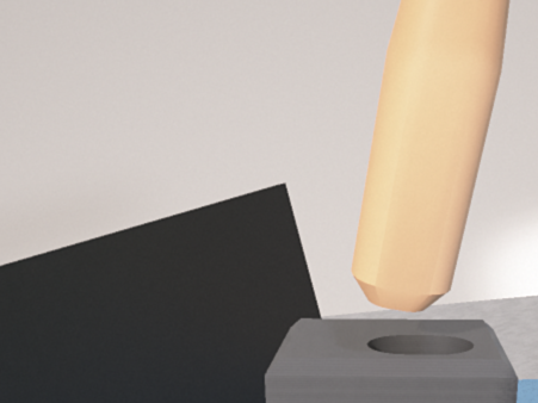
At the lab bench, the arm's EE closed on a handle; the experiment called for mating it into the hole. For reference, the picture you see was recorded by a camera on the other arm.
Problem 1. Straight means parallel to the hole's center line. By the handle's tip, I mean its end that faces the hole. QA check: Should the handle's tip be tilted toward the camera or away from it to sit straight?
The tip should be tilted 10° toward the camera.

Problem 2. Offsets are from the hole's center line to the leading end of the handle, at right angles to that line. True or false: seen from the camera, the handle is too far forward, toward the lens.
True

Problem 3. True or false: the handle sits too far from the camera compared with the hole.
False

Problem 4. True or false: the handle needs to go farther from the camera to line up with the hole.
True

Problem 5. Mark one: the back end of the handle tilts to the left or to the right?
right

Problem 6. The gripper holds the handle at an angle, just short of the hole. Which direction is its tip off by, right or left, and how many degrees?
Left, 10 degrees

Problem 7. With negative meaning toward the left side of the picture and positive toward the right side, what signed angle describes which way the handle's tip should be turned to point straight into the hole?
+10°

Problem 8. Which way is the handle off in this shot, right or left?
It's off to the left.

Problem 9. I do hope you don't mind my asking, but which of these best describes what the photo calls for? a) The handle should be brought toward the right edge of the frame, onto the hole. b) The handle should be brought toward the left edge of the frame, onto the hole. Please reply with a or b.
a
